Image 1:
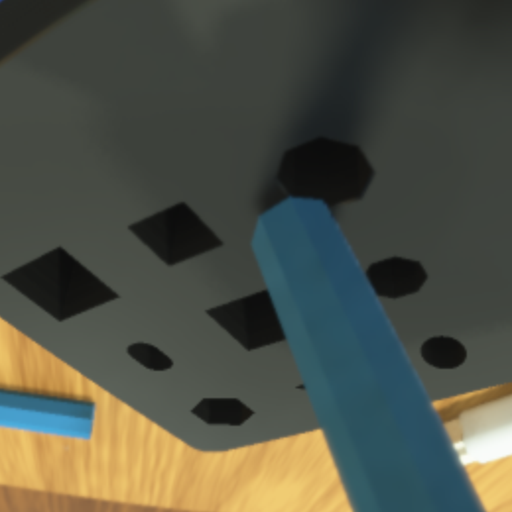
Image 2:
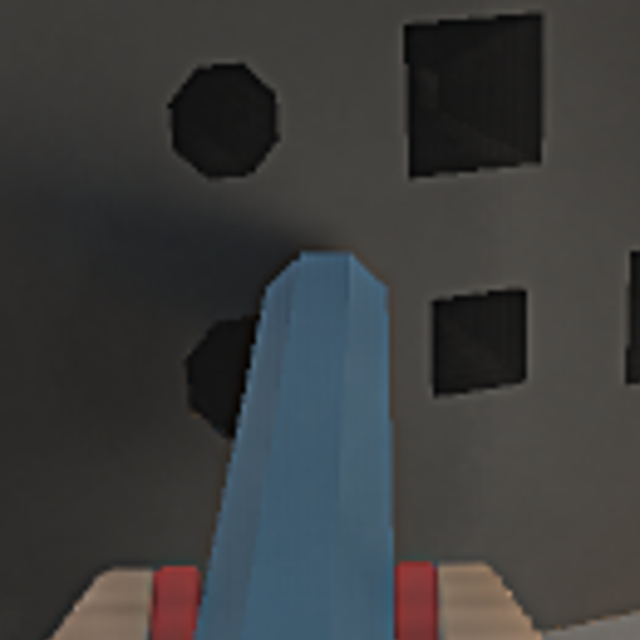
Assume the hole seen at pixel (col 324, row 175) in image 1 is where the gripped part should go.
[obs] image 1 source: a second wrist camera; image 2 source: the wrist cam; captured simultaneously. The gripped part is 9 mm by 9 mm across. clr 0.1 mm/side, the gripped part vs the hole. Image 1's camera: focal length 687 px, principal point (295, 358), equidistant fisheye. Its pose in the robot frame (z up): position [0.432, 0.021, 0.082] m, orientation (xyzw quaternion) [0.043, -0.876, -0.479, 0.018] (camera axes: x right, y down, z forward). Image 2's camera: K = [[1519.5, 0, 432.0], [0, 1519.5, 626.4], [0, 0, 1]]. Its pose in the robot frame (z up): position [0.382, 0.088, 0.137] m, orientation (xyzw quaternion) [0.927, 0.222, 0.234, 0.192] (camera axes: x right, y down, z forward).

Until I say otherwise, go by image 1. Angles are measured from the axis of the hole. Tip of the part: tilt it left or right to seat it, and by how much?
Right by 16°

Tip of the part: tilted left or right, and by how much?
Left by 16°

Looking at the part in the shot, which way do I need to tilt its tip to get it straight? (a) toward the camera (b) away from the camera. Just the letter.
a

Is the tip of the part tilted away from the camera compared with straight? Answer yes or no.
yes

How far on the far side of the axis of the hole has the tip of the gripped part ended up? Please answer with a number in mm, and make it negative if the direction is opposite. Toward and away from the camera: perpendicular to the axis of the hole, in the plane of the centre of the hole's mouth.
7.0

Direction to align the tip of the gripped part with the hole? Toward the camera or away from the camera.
Toward
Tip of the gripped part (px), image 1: (294, 232)
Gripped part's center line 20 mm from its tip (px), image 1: (355, 366)
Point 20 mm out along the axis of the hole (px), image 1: (328, 335)
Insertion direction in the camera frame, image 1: [0.01, -0.84, 0.54]
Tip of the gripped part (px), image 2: (327, 313)
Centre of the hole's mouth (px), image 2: (248, 378)
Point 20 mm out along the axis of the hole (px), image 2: (324, 477)
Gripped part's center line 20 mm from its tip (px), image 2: (319, 412)
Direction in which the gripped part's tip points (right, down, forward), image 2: [-0.03, -0.49, 0.87]
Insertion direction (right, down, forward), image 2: [-0.35, -0.46, 0.82]
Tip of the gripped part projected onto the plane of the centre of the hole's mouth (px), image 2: (321, 307)
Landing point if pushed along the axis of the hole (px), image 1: (294, 222)
